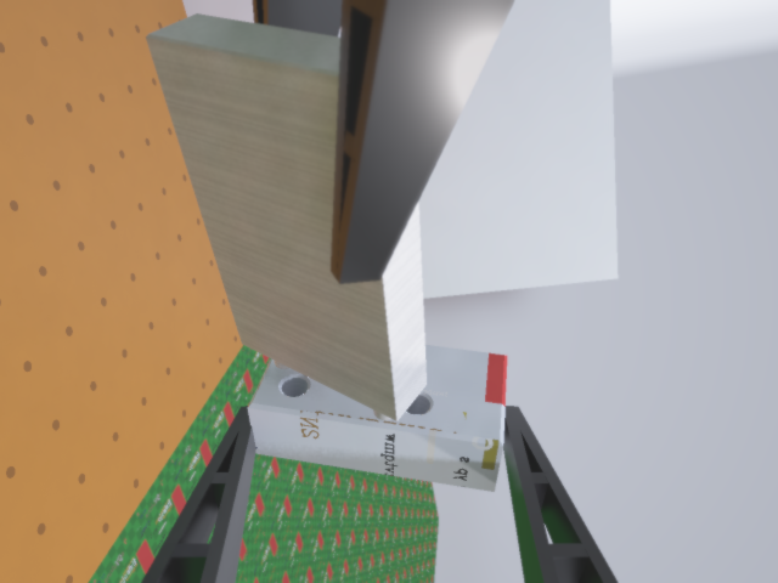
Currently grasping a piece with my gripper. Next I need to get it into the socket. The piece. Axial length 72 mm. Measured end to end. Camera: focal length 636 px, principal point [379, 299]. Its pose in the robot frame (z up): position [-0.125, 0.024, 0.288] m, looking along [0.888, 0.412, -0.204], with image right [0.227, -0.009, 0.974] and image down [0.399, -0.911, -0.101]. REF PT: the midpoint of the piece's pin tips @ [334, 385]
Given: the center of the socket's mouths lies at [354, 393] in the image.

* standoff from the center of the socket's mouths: 2.5 mm
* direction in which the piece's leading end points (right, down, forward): [0.08, 0.75, 0.66]
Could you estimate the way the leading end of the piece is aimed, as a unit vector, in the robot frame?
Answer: [0.90, -0.41, -0.13]
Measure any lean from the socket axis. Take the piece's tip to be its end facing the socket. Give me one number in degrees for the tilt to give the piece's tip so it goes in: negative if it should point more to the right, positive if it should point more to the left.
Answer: +5°
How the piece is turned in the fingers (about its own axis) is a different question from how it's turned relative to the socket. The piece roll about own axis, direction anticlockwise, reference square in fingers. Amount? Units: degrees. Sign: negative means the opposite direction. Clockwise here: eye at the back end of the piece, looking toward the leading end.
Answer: 31
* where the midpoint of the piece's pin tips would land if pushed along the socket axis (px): [334, 394]
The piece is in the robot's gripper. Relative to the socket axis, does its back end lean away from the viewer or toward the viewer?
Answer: toward
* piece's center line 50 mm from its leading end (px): [295, 180]
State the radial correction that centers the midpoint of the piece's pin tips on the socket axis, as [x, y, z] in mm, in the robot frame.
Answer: [1.1, 0.1, 4.2]
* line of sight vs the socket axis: 43°
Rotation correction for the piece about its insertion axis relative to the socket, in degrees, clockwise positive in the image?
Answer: -24
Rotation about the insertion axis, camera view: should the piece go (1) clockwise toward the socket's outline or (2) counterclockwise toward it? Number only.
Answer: 2
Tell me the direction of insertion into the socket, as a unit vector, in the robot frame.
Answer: [0.86, -0.46, -0.21]
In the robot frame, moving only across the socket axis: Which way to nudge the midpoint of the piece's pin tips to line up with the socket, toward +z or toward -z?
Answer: +z
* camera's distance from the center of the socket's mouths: 13.8 cm
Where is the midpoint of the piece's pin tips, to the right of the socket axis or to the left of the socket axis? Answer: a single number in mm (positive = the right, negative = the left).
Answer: -4.3
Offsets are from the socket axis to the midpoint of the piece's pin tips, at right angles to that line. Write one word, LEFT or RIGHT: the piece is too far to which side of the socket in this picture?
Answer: LEFT
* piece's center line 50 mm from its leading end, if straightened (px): [321, 171]
